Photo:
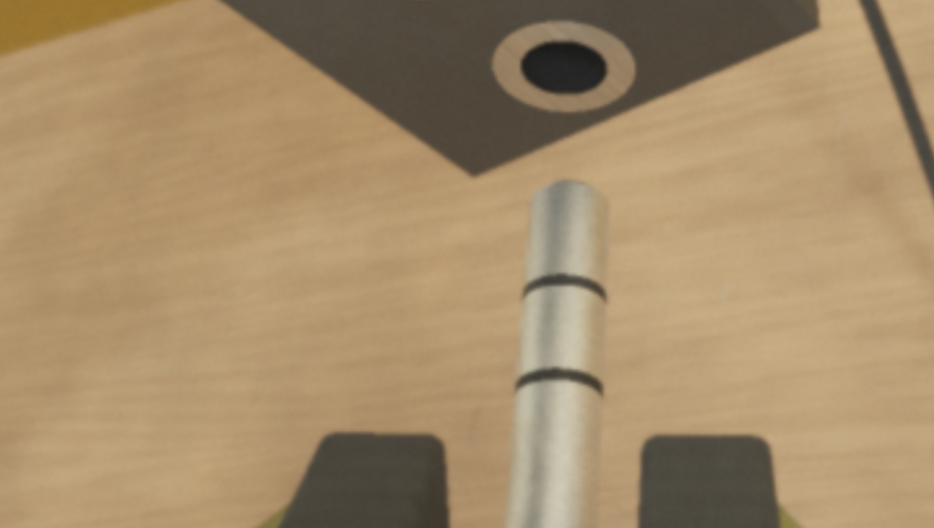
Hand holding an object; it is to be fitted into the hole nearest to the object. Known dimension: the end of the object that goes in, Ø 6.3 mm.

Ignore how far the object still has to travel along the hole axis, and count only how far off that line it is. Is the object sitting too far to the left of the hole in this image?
No
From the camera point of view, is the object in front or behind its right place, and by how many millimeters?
Behind, 5.0 mm
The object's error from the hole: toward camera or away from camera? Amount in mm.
Away from camera, 5.0 mm.
